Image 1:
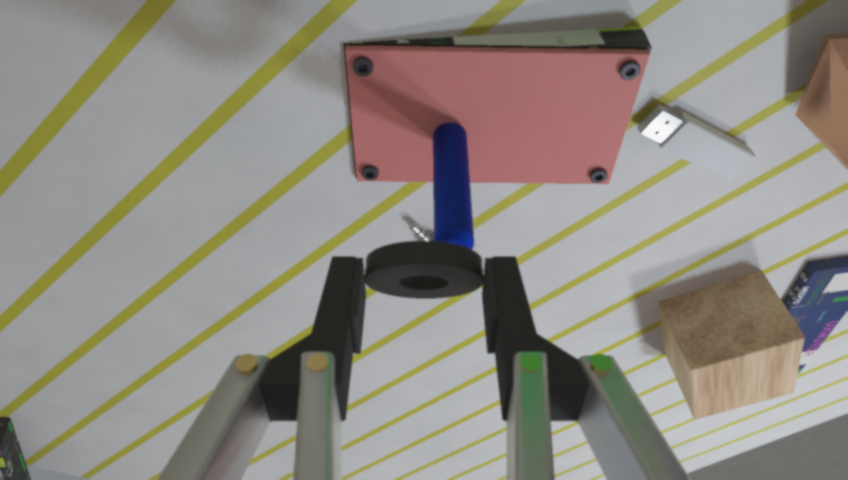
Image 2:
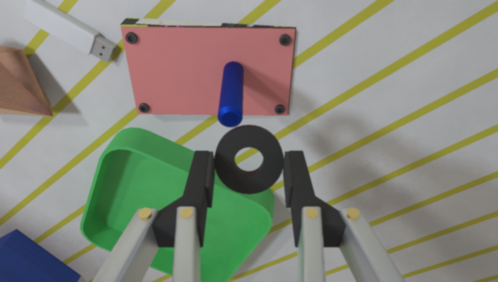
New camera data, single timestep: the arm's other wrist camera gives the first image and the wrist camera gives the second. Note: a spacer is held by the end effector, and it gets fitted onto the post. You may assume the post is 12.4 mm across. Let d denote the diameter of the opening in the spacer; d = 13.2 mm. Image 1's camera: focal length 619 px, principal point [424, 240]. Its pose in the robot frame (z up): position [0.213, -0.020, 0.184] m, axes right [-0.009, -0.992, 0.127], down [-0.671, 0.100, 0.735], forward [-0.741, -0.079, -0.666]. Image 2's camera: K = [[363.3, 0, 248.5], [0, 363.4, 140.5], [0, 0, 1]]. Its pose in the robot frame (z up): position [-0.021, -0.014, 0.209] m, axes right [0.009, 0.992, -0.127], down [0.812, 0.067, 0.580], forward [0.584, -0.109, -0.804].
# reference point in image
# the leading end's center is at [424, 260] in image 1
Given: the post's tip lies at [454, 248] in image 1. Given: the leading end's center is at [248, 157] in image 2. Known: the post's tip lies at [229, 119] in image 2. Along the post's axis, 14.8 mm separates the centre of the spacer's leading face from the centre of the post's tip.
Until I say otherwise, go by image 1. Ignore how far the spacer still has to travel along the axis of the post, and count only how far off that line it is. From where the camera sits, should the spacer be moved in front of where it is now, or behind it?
behind
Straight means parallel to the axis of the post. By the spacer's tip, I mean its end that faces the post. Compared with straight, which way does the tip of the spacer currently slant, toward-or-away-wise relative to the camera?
Toward the camera
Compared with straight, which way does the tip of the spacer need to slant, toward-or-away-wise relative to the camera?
Away from the camera
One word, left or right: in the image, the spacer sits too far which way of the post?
left
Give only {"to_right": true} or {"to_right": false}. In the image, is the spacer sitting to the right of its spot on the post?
{"to_right": false}
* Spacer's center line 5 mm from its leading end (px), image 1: [423, 278]
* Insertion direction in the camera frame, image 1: [0.00, -0.74, 0.67]
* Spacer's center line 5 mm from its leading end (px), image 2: [249, 160]
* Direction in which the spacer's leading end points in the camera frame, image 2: [-0.01, -0.25, 0.97]
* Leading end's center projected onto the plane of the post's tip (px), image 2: [248, 139]
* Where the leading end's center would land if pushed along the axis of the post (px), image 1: [424, 221]
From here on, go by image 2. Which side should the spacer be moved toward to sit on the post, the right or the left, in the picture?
left
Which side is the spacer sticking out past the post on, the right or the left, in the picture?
right
